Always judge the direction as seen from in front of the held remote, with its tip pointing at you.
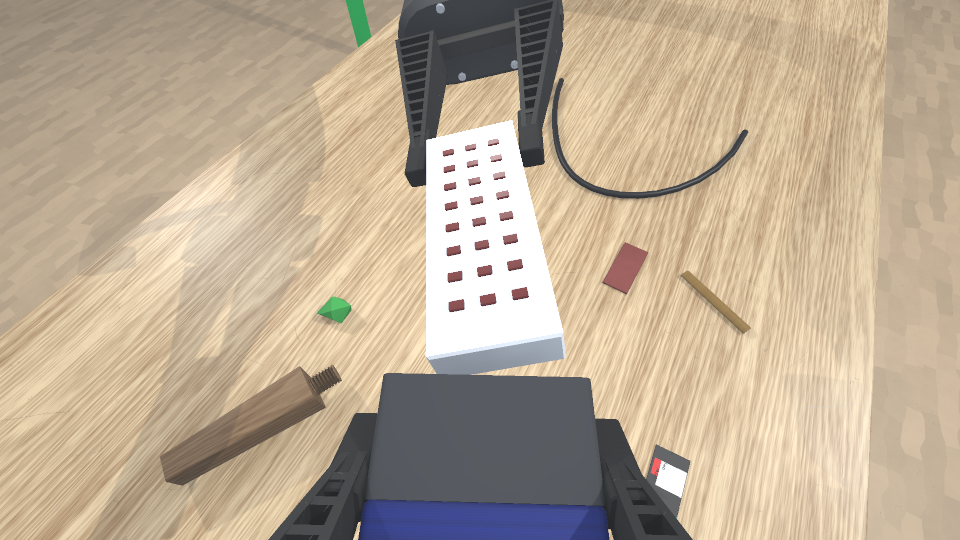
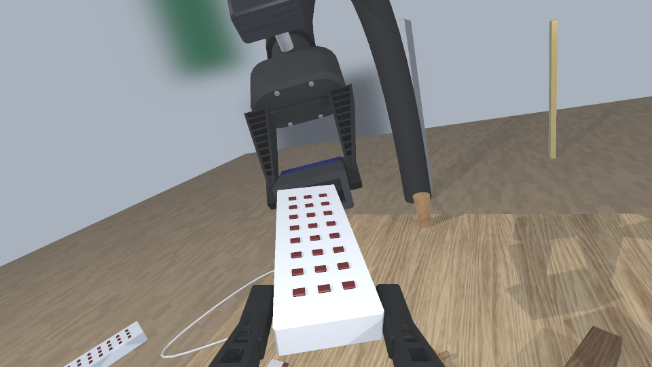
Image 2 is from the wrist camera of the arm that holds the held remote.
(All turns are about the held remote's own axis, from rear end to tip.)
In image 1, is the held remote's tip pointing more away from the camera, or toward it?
Toward

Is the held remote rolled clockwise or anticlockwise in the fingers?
Clockwise
